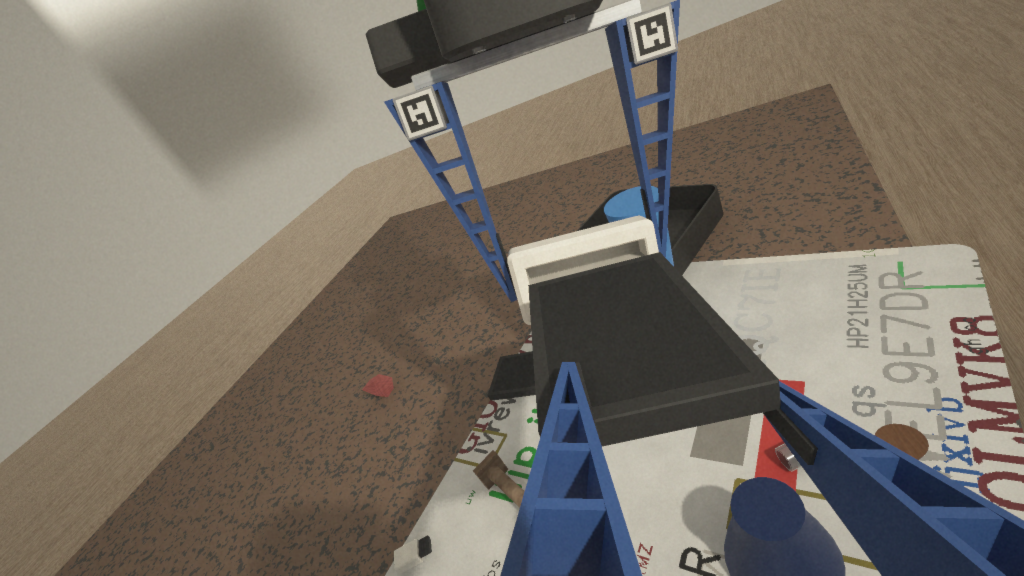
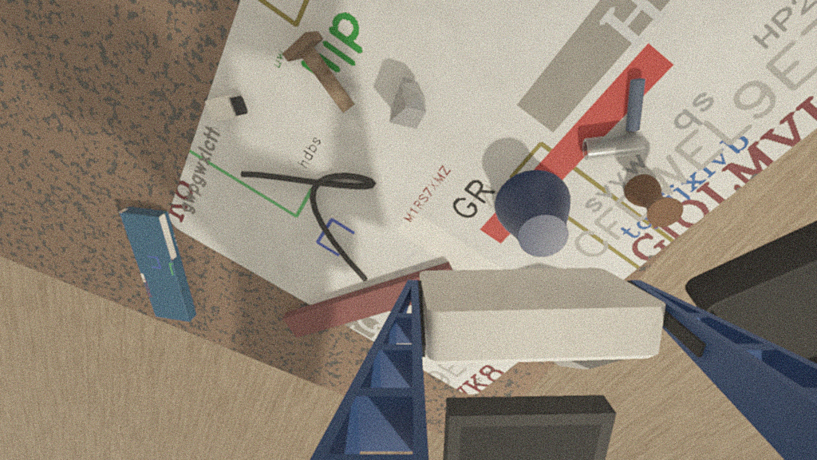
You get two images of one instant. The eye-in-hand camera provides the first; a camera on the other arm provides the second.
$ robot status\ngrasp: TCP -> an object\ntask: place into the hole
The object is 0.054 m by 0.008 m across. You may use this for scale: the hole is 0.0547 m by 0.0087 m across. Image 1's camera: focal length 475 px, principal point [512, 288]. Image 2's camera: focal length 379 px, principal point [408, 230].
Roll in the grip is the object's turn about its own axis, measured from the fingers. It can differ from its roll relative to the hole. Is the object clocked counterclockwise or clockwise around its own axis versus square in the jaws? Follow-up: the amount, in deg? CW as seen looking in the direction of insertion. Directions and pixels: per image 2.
16 degrees counterclockwise
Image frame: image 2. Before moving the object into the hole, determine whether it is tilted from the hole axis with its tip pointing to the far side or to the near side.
near side
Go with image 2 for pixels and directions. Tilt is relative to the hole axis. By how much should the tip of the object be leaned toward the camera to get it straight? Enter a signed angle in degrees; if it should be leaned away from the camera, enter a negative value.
-6°
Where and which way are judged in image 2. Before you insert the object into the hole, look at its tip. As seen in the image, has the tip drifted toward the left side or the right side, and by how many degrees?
The right side, 3 degrees
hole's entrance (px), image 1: [586, 263]
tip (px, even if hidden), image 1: [594, 277]
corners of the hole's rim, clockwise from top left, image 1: [525, 269], [644, 239], [648, 257], [530, 287]
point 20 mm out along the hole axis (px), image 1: [592, 273]
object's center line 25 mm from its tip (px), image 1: [605, 301]
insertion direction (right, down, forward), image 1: [0.03, -0.26, 0.97]
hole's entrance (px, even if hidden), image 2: [533, 343]
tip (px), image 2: [529, 404]
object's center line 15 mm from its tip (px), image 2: [524, 439]
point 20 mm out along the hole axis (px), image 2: [530, 399]
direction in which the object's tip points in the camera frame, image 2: [0.01, -0.95, -0.33]
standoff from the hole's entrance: 22 mm
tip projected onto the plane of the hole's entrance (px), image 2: [533, 341]
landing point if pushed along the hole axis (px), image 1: [587, 265]
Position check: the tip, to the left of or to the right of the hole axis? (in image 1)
right
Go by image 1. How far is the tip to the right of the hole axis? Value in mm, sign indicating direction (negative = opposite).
1
